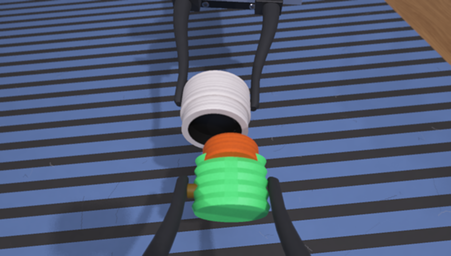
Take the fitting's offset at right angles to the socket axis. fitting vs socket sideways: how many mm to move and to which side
7.5 mm, left

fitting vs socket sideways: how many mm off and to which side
7.5 mm, right
